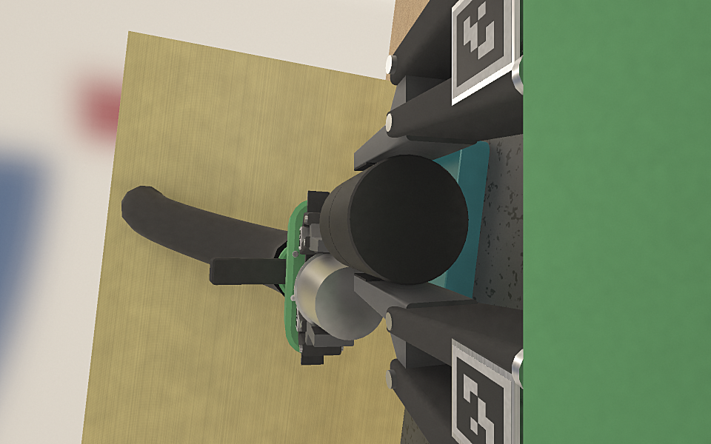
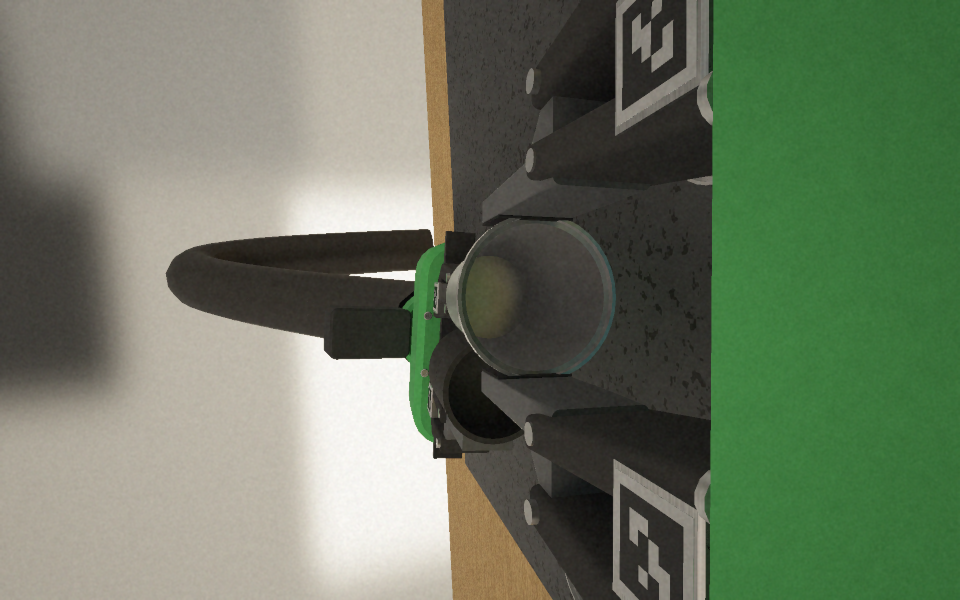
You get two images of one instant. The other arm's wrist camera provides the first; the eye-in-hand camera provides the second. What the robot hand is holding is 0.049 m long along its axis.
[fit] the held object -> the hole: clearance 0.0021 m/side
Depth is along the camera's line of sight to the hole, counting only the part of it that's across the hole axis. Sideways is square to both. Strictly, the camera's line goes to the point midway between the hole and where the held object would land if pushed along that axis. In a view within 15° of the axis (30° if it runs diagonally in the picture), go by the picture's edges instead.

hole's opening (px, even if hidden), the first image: (365,223)
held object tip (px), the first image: (351,303)
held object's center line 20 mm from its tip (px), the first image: (342,296)
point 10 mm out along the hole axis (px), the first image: (358,223)
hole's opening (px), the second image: (496,391)
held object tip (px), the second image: (489,297)
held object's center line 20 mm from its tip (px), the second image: (506,297)
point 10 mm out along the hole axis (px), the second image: (503,397)
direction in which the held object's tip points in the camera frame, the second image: [-0.25, -0.01, 0.97]
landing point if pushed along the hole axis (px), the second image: (486,296)
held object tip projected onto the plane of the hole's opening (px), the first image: (353,304)
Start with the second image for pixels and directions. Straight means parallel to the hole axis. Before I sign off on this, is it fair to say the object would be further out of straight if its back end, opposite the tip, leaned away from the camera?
Yes
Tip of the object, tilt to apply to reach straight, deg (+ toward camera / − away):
-2°
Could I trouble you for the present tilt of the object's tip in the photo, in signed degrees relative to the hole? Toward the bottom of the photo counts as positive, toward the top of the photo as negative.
+3°
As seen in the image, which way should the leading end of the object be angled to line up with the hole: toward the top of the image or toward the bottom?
top
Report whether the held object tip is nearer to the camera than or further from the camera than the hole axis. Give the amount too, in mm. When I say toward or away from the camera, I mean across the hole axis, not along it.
19.6 mm nearer
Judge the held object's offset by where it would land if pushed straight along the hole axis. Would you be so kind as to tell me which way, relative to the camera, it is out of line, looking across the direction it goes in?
Toward the camera
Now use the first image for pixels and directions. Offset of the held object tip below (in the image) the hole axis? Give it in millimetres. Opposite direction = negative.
34.5
